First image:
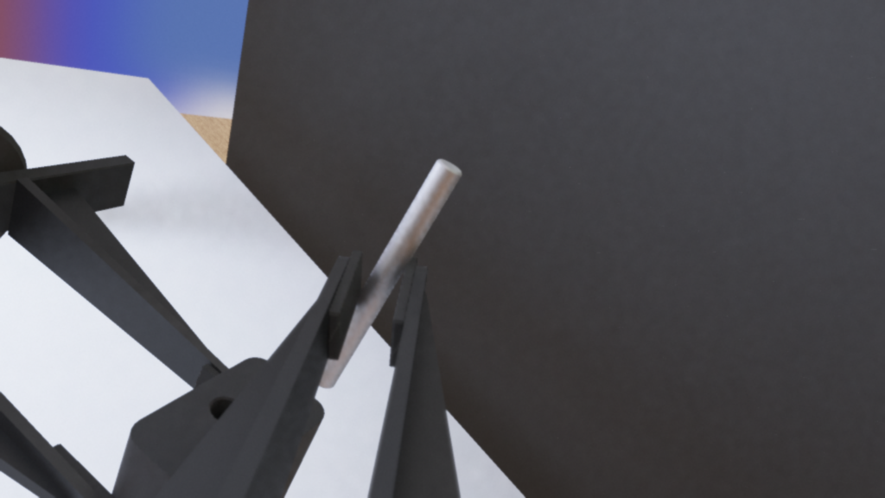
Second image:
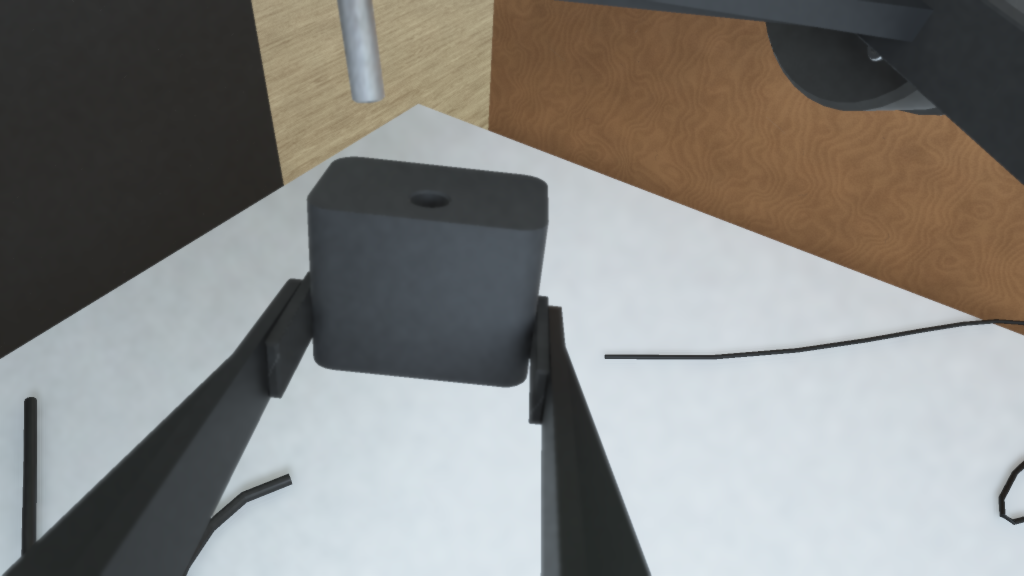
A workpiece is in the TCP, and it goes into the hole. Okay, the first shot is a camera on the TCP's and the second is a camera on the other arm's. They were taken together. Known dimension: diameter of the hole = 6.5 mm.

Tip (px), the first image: (322, 381)
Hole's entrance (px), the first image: (225, 409)
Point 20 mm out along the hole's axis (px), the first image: (251, 343)
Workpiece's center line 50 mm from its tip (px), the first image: (432, 196)
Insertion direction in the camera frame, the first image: [-0.42, 0.80, 0.44]
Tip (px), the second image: (368, 99)
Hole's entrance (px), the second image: (429, 198)
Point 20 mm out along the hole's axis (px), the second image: (435, 79)
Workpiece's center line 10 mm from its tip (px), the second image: (360, 40)
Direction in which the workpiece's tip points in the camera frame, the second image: [0.05, 0.88, 0.47]
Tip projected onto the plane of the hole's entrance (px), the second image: (368, 163)
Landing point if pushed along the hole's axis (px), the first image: (305, 416)

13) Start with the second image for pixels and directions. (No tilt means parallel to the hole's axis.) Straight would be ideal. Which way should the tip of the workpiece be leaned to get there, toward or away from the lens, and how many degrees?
Away from the lens, 3°

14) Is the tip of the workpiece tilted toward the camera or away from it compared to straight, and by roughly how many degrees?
Toward the camera, 3°

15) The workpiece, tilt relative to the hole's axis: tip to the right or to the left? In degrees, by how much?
Right, 8°

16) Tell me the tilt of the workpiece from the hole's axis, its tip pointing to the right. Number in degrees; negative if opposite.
8

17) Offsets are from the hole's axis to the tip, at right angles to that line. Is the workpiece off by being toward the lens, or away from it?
Away from the lens, 14.7 mm.

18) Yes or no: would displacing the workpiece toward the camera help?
Yes

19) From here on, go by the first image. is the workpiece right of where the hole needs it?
yes

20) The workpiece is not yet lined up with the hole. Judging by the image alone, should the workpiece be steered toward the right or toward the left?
Toward the left
